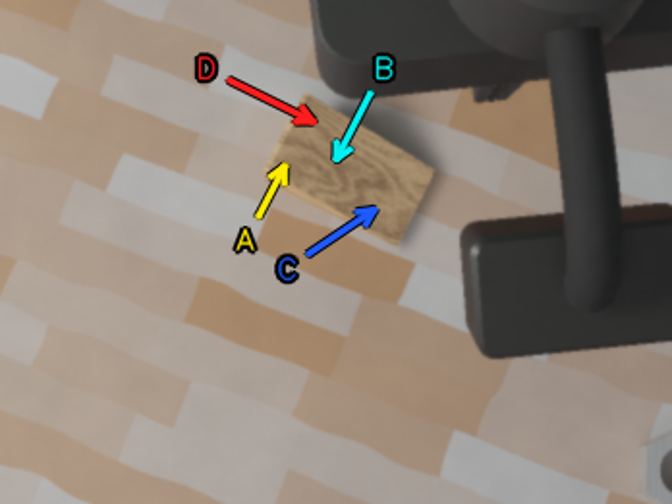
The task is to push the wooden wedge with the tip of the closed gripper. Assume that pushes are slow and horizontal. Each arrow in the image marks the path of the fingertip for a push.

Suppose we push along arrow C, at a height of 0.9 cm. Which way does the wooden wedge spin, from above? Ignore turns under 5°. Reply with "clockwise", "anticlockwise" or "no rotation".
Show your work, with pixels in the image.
The push goes from (308, 253) to (374, 209).
In the image, it goes mostly right.
The center of mass is at (333, 163).
The push's line passes below the center of mass.
Pushing right, below the center of mass, turns it counterclockwise.
Answer: anticlockwise
